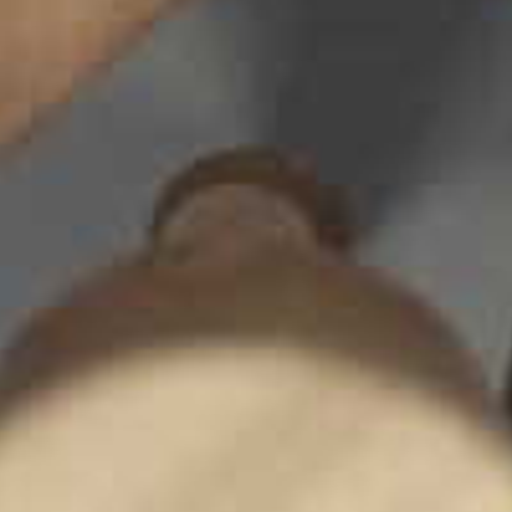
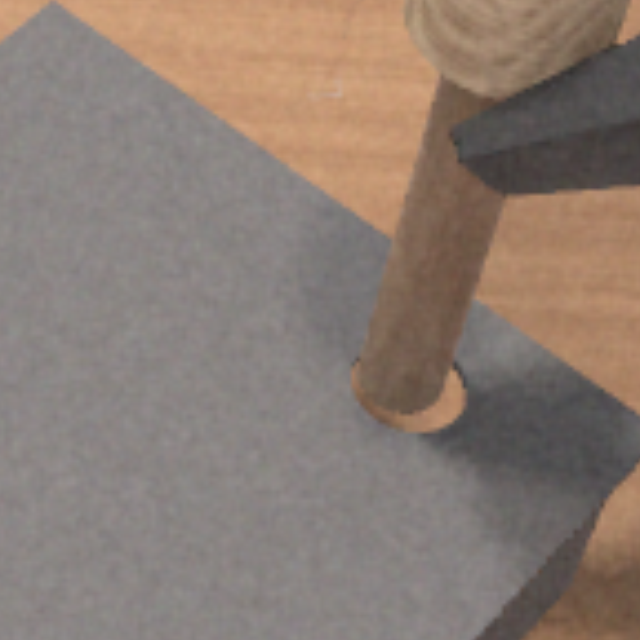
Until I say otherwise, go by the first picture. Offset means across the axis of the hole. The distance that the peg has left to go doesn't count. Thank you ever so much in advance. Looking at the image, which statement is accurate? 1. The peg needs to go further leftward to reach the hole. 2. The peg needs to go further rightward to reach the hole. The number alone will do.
2
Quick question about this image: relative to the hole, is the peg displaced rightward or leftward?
It's displaced leftward.
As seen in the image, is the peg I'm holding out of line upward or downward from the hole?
downward
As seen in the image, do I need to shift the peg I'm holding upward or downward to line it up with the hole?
upward
